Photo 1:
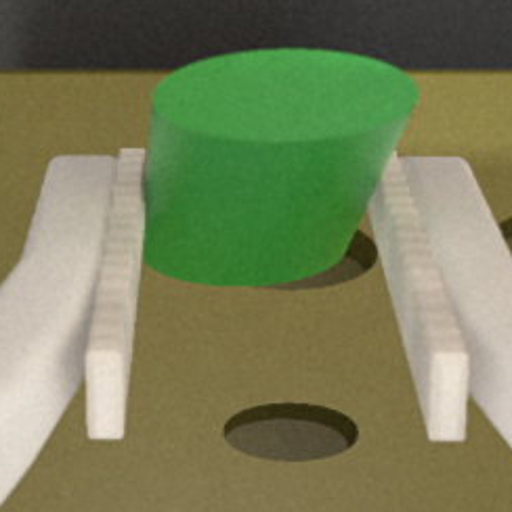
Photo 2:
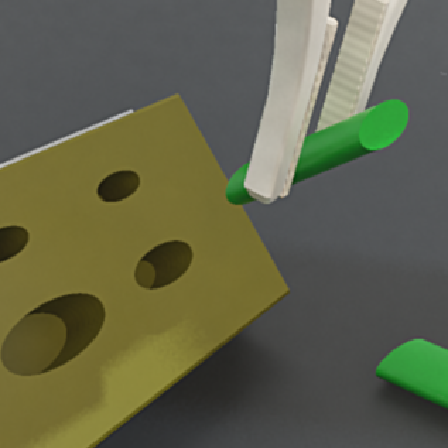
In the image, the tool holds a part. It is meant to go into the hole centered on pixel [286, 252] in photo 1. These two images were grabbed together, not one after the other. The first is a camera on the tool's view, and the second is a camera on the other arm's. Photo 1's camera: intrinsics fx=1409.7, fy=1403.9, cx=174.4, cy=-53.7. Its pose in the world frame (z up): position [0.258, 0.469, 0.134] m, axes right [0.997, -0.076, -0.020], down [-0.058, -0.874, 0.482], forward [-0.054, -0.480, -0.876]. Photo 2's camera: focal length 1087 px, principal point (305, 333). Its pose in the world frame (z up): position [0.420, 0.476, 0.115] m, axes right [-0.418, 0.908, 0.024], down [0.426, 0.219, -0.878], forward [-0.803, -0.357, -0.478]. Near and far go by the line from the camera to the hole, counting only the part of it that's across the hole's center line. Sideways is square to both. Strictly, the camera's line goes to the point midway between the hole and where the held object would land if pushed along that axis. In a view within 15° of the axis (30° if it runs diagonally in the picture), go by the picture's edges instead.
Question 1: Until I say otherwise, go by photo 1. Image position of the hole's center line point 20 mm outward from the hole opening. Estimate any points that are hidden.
(297, 194)
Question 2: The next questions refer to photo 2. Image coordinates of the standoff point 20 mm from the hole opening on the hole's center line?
(237, 226)
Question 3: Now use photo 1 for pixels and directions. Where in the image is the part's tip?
(243, 248)
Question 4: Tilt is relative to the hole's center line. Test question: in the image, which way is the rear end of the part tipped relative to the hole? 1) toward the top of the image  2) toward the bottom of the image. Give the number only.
1
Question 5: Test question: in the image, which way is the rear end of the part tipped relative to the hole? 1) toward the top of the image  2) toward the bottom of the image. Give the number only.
1
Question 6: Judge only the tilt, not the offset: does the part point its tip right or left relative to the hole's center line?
Left
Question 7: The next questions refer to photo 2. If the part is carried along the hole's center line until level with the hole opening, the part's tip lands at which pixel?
(163, 229)
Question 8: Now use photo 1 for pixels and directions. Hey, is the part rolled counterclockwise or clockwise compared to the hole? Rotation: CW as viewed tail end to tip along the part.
Counterclockwise
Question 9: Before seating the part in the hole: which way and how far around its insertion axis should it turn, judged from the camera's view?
clockwise 3°
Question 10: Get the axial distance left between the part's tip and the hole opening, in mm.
24
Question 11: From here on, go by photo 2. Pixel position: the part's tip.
(252, 180)
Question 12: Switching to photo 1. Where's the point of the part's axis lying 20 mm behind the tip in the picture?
(269, 155)
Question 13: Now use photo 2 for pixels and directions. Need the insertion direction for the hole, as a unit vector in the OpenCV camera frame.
[-0.73, 0.30, 0.61]
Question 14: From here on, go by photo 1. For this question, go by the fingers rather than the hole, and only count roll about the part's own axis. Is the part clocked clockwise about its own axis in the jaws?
No
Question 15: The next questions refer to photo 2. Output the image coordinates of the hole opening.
(164, 264)
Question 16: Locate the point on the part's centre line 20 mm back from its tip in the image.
(336, 144)
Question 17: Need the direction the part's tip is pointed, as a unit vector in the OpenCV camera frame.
[-0.73, 0.21, 0.64]
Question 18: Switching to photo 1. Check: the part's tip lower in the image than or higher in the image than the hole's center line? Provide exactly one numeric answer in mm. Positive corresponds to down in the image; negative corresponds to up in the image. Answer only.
6
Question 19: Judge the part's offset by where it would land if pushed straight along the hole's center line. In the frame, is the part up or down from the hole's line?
It's down from the line in the frame.
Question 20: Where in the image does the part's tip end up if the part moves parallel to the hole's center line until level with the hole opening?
(238, 310)
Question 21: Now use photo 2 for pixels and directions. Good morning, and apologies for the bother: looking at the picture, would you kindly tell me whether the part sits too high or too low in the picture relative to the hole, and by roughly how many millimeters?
Too high, by 6 mm
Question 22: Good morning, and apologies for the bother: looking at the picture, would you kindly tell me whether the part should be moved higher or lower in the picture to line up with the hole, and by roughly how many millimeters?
Lower, by 6 mm
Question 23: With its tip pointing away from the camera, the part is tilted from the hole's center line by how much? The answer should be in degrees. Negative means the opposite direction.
4
